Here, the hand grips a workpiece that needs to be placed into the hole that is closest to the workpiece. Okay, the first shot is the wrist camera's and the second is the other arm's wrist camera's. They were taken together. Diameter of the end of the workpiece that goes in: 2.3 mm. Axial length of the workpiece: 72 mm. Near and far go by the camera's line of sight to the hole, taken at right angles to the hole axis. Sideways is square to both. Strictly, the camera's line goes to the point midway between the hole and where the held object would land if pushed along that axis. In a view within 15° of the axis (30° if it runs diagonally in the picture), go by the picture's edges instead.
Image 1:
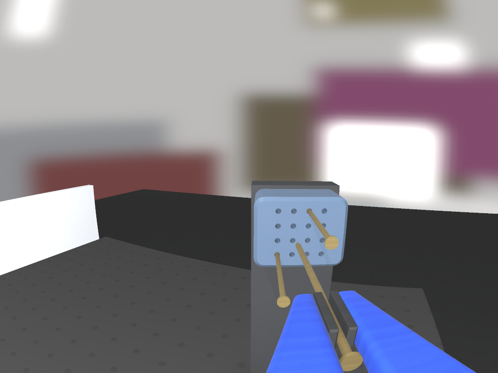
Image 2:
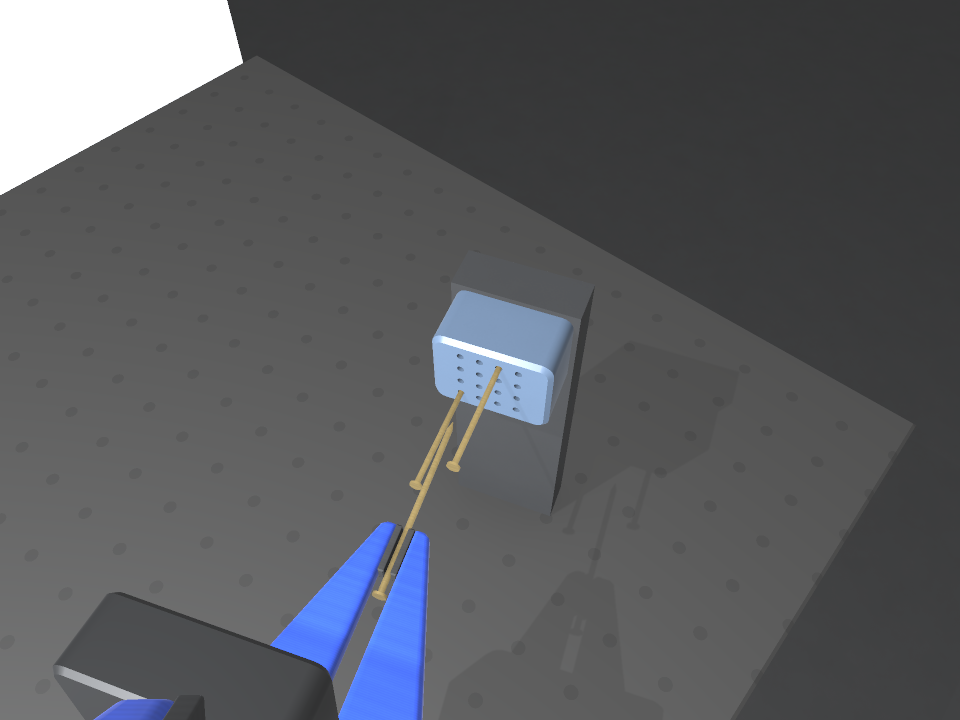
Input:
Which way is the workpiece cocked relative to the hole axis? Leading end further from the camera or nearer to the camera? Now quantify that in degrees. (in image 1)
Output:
nearer, 1.3 deg
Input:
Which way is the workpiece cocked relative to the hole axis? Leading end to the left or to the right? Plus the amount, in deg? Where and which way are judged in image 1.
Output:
left, 2.1 deg
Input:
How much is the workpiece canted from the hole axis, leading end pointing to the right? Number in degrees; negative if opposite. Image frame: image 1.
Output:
-2.1
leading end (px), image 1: (296, 242)
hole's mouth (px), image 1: (293, 226)
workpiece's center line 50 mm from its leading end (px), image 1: (326, 306)
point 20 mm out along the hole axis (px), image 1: (298, 239)
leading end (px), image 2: (452, 422)
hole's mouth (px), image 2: (479, 374)
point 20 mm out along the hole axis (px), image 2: (460, 413)
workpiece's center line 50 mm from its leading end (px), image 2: (404, 537)
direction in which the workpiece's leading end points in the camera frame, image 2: [0.32, -0.75, 0.57]
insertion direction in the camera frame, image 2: [0.36, -0.74, 0.57]
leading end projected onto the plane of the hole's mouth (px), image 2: (476, 374)
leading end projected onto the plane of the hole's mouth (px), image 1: (290, 226)
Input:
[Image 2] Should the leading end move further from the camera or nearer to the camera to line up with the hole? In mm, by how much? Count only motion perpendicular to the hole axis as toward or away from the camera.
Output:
0 mm
